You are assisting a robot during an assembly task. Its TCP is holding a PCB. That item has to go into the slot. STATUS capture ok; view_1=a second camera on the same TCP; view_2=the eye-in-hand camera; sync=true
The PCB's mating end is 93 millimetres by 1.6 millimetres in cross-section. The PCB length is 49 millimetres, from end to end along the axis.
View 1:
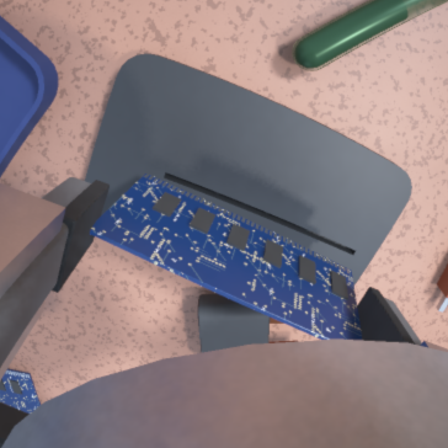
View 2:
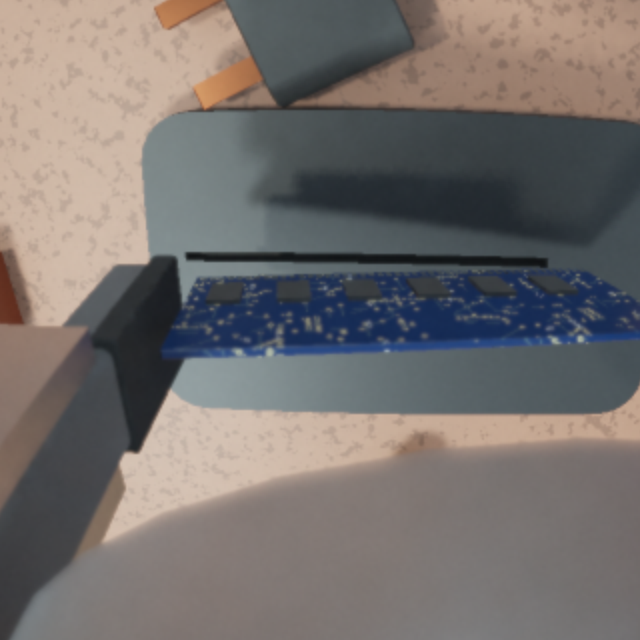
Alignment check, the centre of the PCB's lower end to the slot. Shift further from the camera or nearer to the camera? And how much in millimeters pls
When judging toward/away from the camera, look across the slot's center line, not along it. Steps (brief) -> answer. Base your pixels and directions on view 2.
View 2: leading end at [398, 275], slot at [365, 258]
View 1: leading end at [251, 223], slot at [266, 215]
Let g be the gap along the axis, d the offset away from view 2's camera, and s the offset to the right in view 2
s ≈ 8.0 mm
In view 2 it looks 3.1 mm out along the axis: 0.31 g + 0.95 d - 0.07 s = 3.1
In view 1 it looks 1.6 mm out along the axis: 0.41 g - 0.71 d - 0.57 s = 1.6
Solving: g = 13.9 mm, d = -0.7 mm
So: 0.7 mm further
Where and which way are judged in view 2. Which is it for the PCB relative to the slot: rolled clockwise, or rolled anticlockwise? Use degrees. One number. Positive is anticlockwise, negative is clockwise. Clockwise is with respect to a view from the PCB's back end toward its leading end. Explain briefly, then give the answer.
Across its leading end, its midline runs from [207, 280] to [572, 271]
Matched to the slot, that would run from [207, 280] to [572, 271]
So it's rolled about 0°
So: 0
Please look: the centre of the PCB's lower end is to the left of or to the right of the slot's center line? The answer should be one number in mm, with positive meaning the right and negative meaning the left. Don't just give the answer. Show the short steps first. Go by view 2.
Leading end at [398, 275], slot at [365, 258]
Gap along the axis ≈ 13.9 mm
Pushed straight in, it lands at [397, 256]
Its miss has a component of 31.8 px to the right
Scale that way ≈ 3.96 px/mm
Offset = 31.8 / 3.96 = 8.0 mm
So: 8.0
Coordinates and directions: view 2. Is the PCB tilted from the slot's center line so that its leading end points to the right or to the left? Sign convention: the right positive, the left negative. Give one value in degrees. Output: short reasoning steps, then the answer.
Leading end at [398, 275]
30 mm back along its center line: [423, 311]
If it were straight, that would be at [400, 326]
The difference has a component of 22.9 px to the right
At about 5.23 px/mm, that's 22.9 / 5.23 = 4.4 mm
Its back end leans asin(4.4 / 30) = 8° that way, so its leading end points to the left
So: -8
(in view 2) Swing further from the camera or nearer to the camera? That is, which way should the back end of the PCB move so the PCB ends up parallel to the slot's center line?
further
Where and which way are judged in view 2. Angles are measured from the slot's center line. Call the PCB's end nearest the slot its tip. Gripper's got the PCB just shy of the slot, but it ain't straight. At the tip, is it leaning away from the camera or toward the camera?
Away
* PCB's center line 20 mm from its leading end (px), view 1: [244, 247]
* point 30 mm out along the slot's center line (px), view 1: [274, 248]
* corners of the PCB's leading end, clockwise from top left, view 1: [151, 175], [346, 267], [344, 270], [150, 178]
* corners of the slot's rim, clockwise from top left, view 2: [189, 251], [543, 257], [542, 267], [190, 261]
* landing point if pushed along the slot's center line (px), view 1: [249, 209]
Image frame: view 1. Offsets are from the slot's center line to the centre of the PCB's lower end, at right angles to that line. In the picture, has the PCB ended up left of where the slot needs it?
Yes
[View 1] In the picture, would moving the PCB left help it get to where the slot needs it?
No
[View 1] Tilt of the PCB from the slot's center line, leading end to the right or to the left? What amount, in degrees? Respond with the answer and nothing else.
10° right
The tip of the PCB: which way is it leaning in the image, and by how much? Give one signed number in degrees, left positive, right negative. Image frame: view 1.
-10°
